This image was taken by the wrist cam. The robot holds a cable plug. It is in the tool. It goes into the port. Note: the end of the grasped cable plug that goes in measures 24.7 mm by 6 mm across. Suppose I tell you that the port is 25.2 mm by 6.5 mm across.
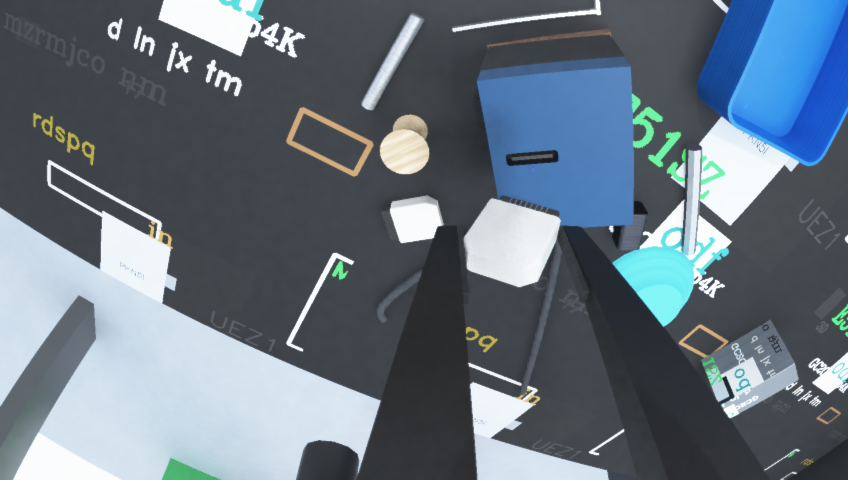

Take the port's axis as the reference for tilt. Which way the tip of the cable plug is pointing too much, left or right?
It points too much to the right.

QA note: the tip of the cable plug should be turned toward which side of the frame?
Left

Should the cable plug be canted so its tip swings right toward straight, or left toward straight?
Left

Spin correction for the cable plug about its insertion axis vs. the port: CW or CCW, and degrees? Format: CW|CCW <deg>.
CCW 13

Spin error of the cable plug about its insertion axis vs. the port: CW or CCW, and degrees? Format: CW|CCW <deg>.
CW 13

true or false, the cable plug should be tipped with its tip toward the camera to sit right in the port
false

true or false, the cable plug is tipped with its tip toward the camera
true
